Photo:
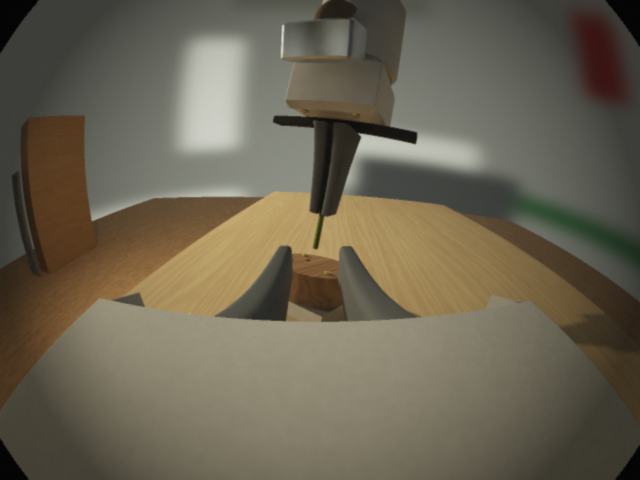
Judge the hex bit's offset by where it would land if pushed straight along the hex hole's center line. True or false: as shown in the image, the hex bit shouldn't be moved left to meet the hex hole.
False
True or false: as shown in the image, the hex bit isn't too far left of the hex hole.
True
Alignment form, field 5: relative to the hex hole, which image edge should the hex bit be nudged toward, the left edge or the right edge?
Left edge
